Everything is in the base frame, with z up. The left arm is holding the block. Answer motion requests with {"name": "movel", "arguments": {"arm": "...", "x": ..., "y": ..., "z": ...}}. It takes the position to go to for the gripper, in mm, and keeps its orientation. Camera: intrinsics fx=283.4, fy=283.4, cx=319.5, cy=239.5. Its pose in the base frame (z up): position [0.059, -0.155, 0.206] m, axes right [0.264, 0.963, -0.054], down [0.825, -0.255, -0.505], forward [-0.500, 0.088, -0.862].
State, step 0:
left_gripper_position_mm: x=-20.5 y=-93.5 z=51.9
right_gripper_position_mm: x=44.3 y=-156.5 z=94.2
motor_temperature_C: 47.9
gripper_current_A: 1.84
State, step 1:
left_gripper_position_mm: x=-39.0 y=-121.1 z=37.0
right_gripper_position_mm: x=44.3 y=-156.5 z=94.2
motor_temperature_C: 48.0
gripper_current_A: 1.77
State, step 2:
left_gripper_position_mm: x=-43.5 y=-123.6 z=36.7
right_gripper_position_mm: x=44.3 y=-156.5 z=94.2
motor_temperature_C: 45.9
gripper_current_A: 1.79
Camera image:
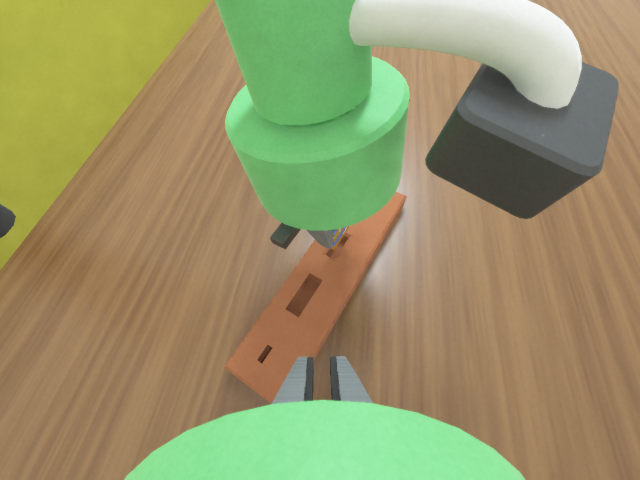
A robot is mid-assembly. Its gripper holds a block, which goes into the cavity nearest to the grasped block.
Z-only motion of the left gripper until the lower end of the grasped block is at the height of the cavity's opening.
{"name": "movel", "arguments": {"arm": "left", "x": -43.5, "y": -123.6, "z": 25.2}}

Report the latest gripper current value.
1.79 A
